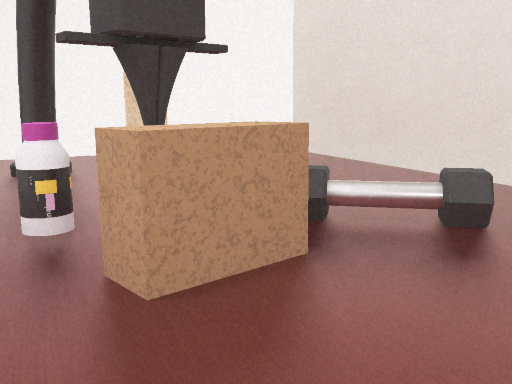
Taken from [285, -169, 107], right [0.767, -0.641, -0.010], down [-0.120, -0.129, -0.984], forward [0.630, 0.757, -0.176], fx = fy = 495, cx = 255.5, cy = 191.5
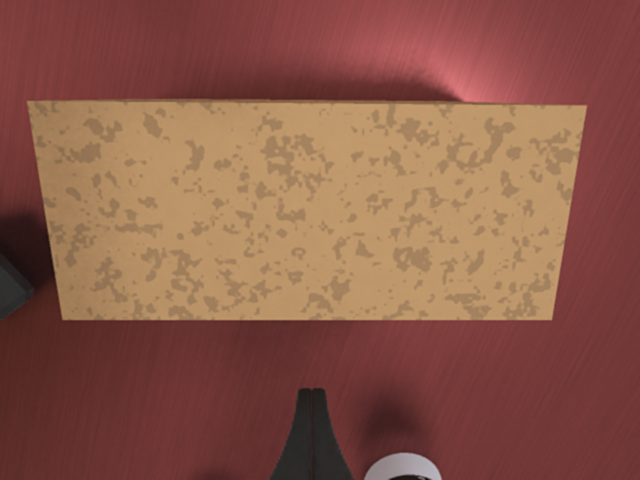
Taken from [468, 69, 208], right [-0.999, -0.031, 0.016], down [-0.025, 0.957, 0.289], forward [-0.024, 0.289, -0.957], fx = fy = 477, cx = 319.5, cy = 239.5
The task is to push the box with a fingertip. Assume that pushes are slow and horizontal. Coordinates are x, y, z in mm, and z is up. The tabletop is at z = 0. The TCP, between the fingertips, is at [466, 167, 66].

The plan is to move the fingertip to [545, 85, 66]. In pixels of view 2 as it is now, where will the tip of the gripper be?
[47, 144]

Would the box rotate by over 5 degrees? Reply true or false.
true

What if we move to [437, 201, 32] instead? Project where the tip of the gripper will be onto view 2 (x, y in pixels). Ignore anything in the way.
[374, 414]

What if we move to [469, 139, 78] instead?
[304, 337]

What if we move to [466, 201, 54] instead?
[309, 449]

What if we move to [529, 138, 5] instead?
[171, 252]

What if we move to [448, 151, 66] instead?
[364, 353]

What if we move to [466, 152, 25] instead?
[312, 303]

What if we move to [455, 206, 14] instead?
[332, 398]
